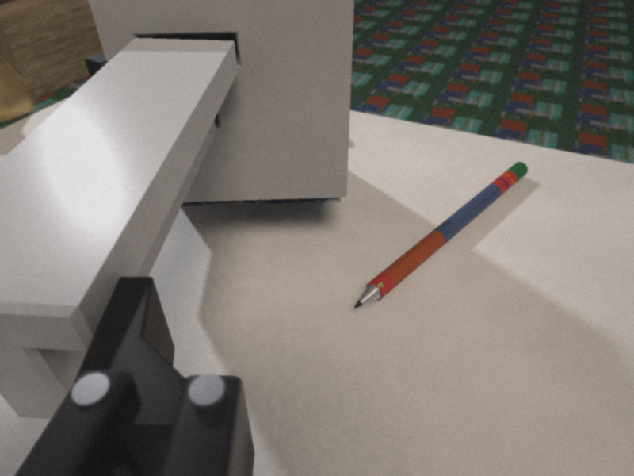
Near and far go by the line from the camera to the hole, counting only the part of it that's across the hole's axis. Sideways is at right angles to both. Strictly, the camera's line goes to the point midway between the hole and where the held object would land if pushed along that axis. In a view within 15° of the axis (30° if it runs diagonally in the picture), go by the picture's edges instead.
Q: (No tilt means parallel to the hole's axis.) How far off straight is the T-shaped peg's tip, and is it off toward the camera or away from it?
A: 3.5°, toward the camera
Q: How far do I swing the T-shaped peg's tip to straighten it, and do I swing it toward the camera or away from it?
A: 3.5°, away from the camera
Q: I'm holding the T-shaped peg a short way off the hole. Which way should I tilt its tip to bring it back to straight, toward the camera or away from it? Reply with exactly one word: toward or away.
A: away
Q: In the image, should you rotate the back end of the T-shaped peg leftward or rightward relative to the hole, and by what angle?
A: Rightward, 4.3°
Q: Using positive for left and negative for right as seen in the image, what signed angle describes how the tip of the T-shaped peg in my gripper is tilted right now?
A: -4.3°
